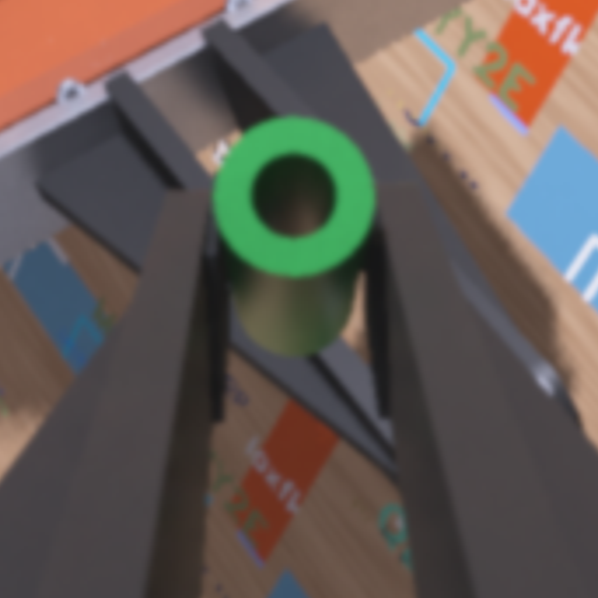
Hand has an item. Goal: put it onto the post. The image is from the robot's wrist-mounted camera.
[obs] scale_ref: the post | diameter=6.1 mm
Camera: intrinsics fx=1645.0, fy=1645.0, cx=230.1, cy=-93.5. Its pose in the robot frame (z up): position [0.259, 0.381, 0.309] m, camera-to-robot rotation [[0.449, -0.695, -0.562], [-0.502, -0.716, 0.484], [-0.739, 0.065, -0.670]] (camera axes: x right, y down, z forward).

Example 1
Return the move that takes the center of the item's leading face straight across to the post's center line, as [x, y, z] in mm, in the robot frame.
[11.8, -14.7, -17.1]

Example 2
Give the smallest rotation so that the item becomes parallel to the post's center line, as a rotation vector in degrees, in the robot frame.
[-5, 4, 7]

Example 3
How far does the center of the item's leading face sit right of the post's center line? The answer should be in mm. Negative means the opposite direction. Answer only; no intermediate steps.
-25.3

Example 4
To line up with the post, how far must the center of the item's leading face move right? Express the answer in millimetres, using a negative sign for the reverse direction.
25.3

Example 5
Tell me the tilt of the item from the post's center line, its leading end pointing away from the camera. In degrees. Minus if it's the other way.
9

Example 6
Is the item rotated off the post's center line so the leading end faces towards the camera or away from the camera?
away

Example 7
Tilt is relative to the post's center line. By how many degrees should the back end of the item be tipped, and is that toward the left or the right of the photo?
3°, toward the left.

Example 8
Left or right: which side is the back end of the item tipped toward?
Right

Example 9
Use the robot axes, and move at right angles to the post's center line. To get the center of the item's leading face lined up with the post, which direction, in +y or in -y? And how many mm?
14.7 mm -y
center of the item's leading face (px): [294, 294]
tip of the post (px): [531, 396]
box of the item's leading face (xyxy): [234, 234, 355, 356]
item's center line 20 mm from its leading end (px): [294, 252]
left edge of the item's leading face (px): [234, 282]
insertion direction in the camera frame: [0.05, 0.54, 0.84]
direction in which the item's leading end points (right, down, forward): [0.04, 0.39, 0.92]
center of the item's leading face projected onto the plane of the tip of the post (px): [298, 378]
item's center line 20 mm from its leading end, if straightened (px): [291, 214]
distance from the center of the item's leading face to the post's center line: 25.5 mm
